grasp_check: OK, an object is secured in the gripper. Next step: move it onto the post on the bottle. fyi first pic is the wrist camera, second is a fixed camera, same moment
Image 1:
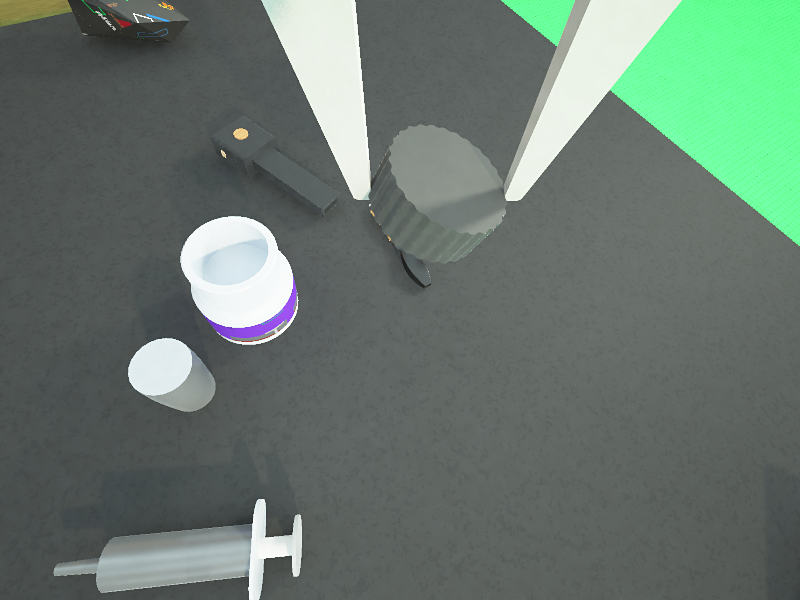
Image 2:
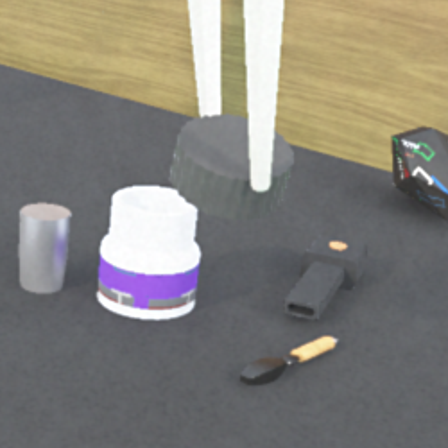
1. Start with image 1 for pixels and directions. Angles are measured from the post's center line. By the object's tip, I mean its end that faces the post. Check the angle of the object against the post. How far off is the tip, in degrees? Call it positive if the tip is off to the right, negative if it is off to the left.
-18°
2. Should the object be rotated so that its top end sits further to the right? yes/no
no
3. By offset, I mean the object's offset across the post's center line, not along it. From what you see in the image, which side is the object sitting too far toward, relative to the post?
The right
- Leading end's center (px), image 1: [425, 210]
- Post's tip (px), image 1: [229, 252]
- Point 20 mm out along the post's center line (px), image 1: [215, 223]
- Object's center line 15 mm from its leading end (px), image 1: [445, 184]
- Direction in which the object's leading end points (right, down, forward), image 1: [-0.41, 0.42, 0.81]
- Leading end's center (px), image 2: [225, 185]
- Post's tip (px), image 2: [155, 199]
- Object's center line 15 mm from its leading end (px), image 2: [234, 154]
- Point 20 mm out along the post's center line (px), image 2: [159, 158]
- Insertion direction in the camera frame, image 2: [-0.06, 0.92, 0.39]
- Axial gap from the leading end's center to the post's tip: 33.4 mm
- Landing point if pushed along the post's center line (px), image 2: [216, 263]
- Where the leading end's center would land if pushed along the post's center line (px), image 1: [413, 258]
